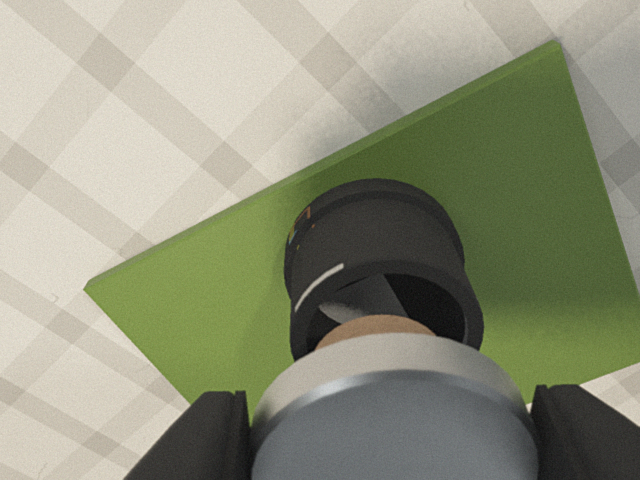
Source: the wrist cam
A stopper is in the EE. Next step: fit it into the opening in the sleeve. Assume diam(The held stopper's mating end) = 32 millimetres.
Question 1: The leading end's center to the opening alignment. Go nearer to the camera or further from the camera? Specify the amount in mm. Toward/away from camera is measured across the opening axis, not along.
further, 0.6 mm
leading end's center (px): (378, 368)
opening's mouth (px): (386, 340)
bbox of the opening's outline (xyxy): [306, 273, 467, 398]
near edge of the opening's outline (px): (375, 274)
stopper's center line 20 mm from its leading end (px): (390, 457)
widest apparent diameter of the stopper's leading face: 135 px
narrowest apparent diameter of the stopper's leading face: 100 px
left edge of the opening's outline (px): (307, 353)
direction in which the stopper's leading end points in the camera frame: [-0.01, -0.51, 0.86]
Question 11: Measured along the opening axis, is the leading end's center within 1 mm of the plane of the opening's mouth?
no
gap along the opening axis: 7.9 mm
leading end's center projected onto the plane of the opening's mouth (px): (373, 340)
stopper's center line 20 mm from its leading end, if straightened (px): (392, 456)
